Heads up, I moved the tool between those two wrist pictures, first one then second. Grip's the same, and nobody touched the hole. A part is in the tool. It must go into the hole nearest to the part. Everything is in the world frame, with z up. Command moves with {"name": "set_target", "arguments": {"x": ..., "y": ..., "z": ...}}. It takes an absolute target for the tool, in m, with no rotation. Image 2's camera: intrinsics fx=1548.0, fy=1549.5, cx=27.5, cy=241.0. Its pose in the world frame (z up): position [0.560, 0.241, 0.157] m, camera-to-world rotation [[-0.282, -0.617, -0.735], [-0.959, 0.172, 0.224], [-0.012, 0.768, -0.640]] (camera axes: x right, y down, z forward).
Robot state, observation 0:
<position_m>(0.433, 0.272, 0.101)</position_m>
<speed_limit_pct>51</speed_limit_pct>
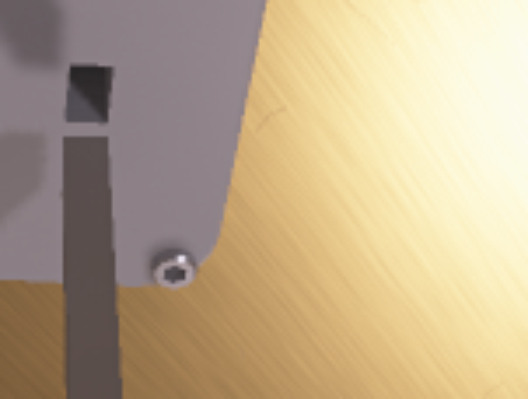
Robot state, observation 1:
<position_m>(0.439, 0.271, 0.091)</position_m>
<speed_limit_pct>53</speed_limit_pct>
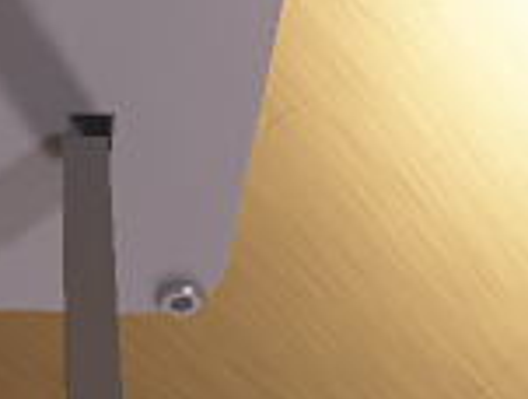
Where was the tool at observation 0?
(0.433, 0.272, 0.101)
